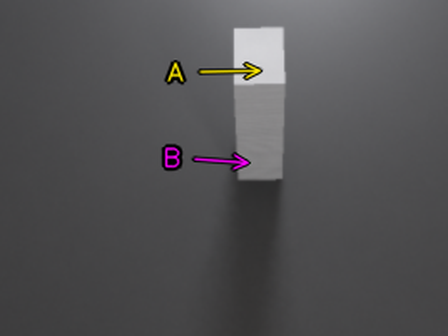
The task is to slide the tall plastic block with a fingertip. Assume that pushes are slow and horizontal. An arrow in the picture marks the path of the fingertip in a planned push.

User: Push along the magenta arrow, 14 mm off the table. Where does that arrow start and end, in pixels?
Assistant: From (194, 159) to (247, 162)

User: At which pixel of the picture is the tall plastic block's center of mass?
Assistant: (259, 108)

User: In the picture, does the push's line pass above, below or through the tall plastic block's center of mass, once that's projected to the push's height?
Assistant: Below it

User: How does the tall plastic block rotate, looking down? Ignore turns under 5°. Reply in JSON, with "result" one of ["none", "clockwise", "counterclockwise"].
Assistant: {"result": "counterclockwise"}
